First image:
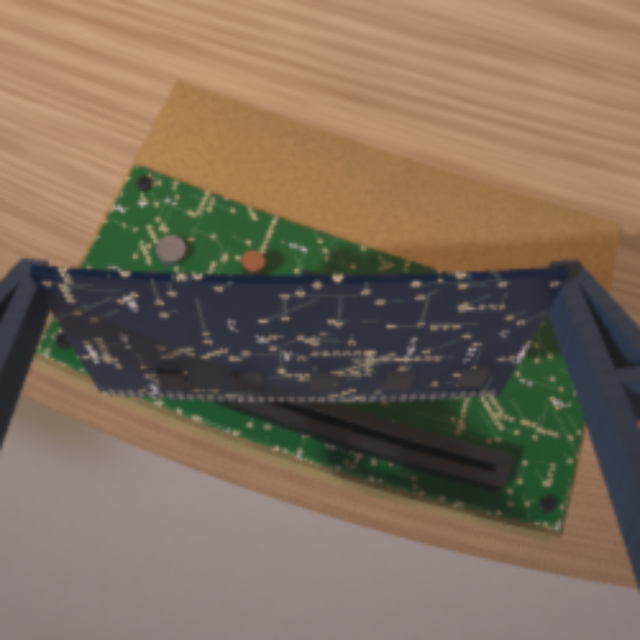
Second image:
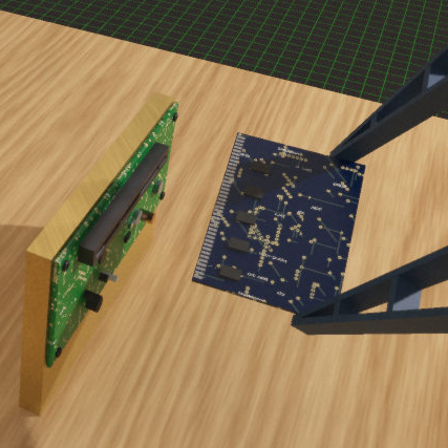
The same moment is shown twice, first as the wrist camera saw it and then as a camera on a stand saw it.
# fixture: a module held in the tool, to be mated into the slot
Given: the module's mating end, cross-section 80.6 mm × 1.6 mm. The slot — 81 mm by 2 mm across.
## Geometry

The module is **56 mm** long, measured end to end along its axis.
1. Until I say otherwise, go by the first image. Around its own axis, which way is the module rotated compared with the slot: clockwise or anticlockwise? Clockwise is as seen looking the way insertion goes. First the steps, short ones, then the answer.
Across its leading end, its midline runs from (110, 391) to (490, 392)
Matched to the slot, that would run from (126, 338) to (486, 449)
So it's rolled about 19° anticlockwise
Answer: Anticlockwise
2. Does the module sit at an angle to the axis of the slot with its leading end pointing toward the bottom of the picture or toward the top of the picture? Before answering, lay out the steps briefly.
Leading end at (300, 398)
50 mm back along its center line: (298, 297)
If it were straight, that would be at (331, 319)
The difference has a component of 22.3 px toward the top of the picture
At about 6.09 px/mm, that's 22.3 / 6.09 = 3.7 mm
Its back end leans asin(3.7 / 50) = 4° that way, so its leading end points toward the bottom of the picture
Answer: Down
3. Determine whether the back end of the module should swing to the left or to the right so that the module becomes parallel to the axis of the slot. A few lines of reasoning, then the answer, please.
Leading end at (300, 398)
50 mm back along its center line: (298, 297)
If it were straight, that would be at (331, 319)
The difference has a component of 32.7 px to the left
At about 6.63 px/mm, that's 32.7 / 6.63 = 4.9 mm
Its back end leans asin(4.9 / 50) = 6° that way, so its leading end points to the right
Answer: Right
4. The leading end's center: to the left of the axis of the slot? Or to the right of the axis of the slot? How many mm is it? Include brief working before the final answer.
Leading end at (300, 398), slot at (335, 420)
Gap along the axis ≈ 33.1 mm
Pushed straight in, it lands at (287, 431)
Its miss has a component of 48.3 px to the left
Scale that way ≈ 4.25 px/mm
Offset = 48.3 / 4.25 = 11.4 mm
Answer: Left, 11.4 mm
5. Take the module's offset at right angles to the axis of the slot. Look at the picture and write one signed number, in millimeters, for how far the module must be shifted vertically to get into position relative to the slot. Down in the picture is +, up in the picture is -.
-3.0 mm
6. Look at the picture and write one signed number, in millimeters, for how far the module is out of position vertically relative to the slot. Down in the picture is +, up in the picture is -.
+3.0 mm
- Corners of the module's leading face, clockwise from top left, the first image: (110, 388), (490, 389), (491, 396), (110, 395)
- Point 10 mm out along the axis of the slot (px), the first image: (341, 411)
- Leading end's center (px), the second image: (215, 202)
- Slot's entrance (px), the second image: (134, 201)
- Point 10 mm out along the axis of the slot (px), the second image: (155, 209)
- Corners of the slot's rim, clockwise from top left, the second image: (165, 156), (164, 159), (98, 254), (98, 251)
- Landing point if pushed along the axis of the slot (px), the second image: (143, 178)
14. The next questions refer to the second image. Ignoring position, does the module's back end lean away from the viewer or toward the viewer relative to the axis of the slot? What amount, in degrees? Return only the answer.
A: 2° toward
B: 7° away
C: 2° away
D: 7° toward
B
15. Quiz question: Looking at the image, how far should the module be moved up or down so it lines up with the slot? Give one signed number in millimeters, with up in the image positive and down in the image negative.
-11.1 mm
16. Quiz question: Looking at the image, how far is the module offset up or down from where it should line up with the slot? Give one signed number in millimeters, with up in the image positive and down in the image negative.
+11.1 mm
